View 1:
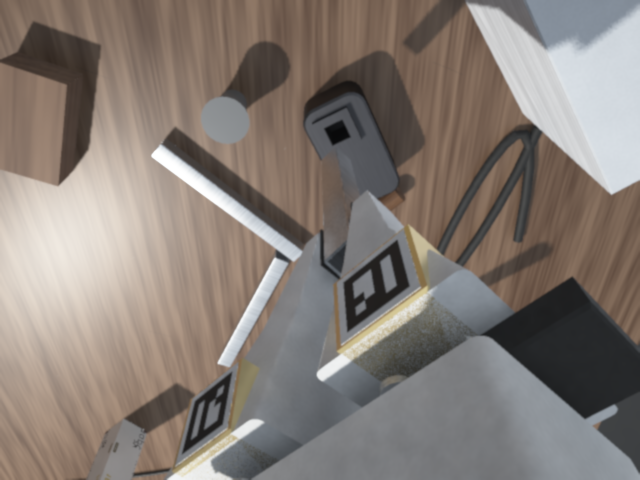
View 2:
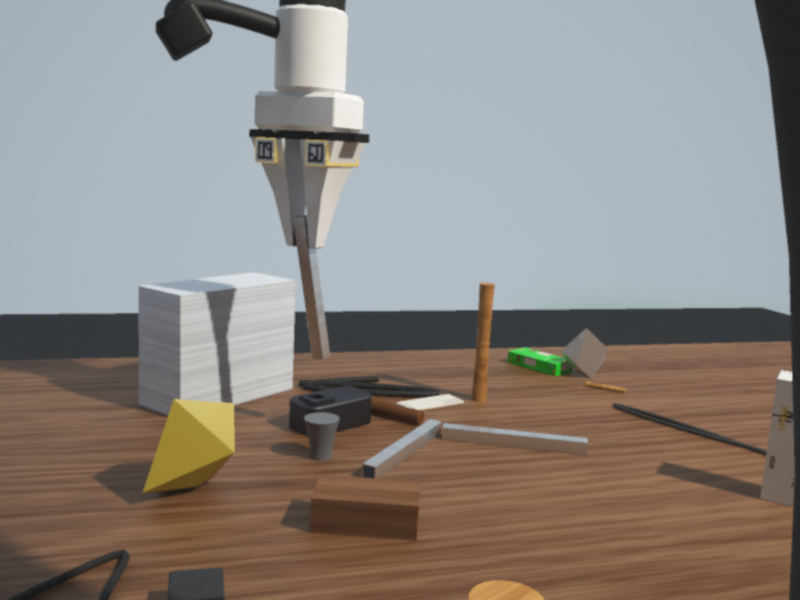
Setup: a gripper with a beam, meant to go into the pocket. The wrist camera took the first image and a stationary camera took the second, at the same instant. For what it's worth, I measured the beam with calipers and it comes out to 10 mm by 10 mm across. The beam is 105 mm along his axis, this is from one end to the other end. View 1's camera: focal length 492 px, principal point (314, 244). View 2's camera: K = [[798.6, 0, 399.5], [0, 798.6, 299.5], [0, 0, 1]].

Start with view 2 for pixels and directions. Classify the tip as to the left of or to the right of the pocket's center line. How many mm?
2.2 mm right
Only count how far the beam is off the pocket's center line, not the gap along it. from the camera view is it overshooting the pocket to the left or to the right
to the right
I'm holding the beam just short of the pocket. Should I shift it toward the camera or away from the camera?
I should shift it away from the camera.
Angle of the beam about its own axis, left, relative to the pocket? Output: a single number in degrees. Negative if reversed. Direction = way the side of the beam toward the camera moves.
-19
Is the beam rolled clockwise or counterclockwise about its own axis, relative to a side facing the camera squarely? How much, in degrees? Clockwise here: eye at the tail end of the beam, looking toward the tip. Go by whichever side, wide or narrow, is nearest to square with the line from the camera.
Can't tell exactly from this view: somewhere between 47 deg clockwise and 12 deg clockwise. I'd look again from closer, or from another side.
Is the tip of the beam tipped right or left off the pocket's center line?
Right
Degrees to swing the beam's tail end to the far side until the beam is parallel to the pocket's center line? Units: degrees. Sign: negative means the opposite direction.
2
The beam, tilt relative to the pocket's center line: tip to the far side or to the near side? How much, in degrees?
2 deg to the far side
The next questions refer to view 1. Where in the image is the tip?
(335, 161)
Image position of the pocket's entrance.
(337, 132)
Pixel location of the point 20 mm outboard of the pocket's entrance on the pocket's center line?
(339, 147)
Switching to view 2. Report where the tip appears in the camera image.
(321, 357)
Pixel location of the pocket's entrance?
(316, 396)
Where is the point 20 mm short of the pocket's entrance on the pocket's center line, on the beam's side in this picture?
(317, 370)
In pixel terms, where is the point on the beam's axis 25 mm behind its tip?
(316, 324)
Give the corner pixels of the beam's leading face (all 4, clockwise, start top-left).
(311, 359), (319, 354), (330, 355), (323, 359)
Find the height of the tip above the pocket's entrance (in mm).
30.8
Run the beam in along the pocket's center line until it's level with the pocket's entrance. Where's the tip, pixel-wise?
(319, 397)
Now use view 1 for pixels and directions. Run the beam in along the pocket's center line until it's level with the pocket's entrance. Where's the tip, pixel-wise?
(333, 136)
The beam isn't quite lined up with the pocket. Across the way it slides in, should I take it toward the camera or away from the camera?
toward
